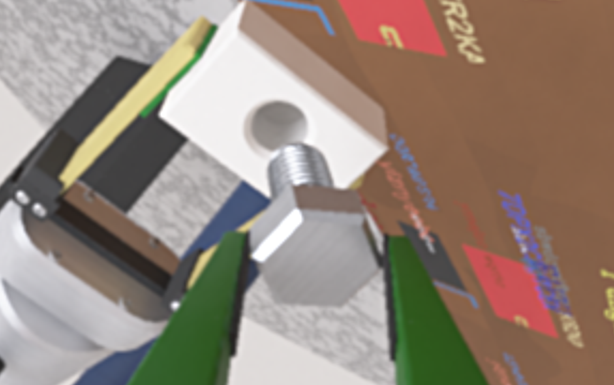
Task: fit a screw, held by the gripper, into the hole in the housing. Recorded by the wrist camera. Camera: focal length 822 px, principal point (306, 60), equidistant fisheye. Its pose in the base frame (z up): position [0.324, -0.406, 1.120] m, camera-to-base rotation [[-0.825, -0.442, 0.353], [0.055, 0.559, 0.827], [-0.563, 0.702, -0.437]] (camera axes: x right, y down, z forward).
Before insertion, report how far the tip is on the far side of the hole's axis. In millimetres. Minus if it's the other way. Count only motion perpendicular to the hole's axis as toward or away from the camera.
-4.5

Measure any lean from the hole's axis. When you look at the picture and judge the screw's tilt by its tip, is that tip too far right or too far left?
The tip is too far left.

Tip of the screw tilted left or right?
Left

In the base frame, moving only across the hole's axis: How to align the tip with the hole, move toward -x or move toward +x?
+x

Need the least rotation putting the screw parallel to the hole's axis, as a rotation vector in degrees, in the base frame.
[-3, 8, 4]

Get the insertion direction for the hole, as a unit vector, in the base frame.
[0.47, 0.55, -0.69]

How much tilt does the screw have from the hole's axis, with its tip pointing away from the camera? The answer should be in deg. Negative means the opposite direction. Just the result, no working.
1
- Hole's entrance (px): (279, 130)
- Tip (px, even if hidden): (296, 168)
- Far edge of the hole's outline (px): (276, 156)
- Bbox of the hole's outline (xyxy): [249, 103, 309, 156]
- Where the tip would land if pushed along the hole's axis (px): (300, 118)
